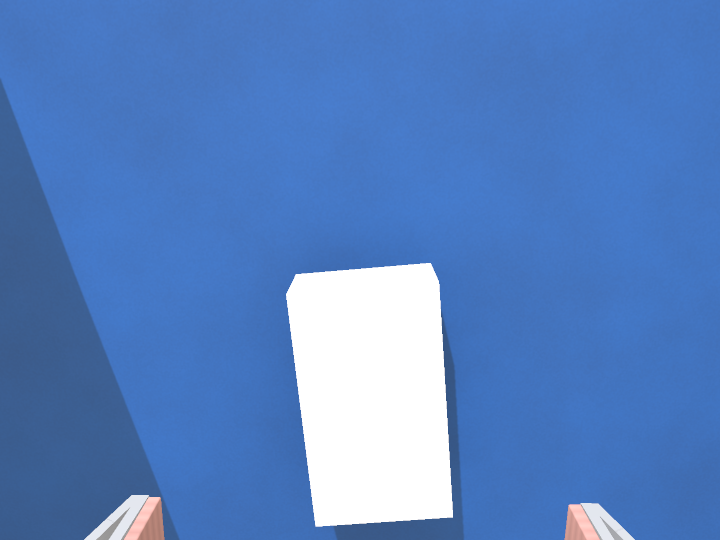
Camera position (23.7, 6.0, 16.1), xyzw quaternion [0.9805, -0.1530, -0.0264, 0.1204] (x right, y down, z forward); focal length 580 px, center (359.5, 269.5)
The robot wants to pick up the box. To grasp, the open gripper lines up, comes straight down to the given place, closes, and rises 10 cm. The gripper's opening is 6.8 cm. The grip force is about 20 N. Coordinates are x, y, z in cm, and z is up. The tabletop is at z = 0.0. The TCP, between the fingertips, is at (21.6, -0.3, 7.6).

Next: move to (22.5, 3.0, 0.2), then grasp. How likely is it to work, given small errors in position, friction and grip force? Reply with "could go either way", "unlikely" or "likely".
unlikely

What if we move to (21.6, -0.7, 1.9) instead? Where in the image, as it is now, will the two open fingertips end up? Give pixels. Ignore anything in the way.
(242, 393) and (497, 397)

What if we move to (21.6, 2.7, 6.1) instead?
(129, 334) and (499, 339)

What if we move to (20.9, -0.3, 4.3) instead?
(185, 436) and (485, 441)

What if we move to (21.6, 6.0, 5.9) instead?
(59, 162) and (449, 167)

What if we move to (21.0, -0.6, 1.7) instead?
(222, 393) and (473, 397)
